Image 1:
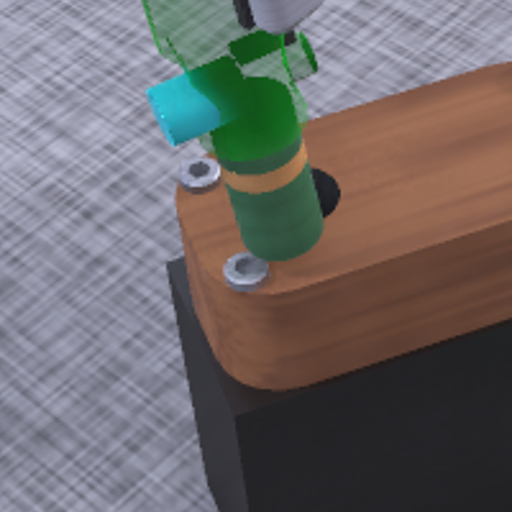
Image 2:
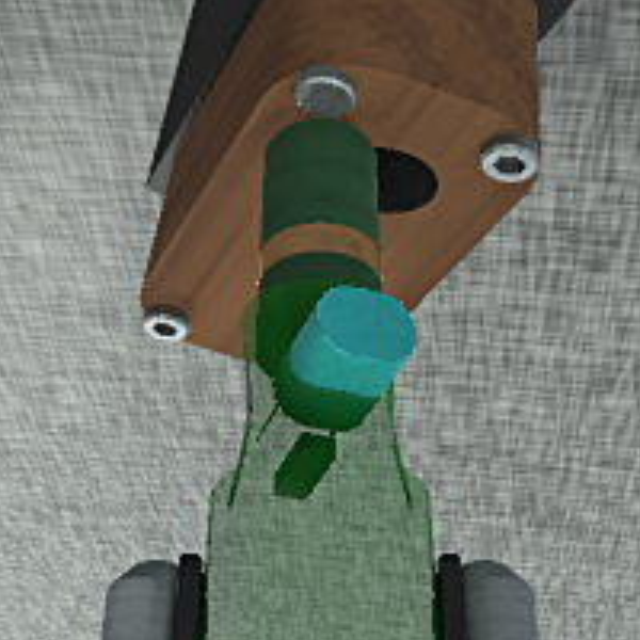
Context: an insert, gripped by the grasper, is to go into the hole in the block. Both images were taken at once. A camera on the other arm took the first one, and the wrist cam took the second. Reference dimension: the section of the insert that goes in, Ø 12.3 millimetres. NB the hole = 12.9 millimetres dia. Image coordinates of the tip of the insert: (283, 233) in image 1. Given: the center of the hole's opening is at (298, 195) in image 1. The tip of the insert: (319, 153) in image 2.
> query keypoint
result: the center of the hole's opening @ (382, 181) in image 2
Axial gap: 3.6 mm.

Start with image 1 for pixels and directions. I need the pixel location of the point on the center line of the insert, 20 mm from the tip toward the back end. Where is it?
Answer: (254, 130)

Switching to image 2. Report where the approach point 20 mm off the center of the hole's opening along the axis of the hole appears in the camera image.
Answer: (367, 340)

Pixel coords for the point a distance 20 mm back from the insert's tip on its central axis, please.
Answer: (319, 313)

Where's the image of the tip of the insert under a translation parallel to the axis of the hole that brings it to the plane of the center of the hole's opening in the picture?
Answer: (323, 127)

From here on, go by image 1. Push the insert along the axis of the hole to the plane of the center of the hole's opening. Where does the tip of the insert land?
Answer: (285, 249)

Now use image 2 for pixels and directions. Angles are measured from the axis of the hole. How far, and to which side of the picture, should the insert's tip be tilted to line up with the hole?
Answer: 6° to the right

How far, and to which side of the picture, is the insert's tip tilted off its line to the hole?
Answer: 6° to the left

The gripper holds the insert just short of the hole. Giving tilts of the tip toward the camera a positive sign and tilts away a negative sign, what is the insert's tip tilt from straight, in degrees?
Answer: -4°

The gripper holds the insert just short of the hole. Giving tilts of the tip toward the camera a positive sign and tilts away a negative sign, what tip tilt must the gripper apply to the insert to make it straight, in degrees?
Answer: +4°

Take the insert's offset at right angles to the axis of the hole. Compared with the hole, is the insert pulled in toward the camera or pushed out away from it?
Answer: Pulled in

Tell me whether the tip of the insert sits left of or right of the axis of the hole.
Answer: Left

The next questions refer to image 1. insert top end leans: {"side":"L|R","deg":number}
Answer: {"side":"L","deg":7}

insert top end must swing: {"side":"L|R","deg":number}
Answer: {"side":"R","deg":7}
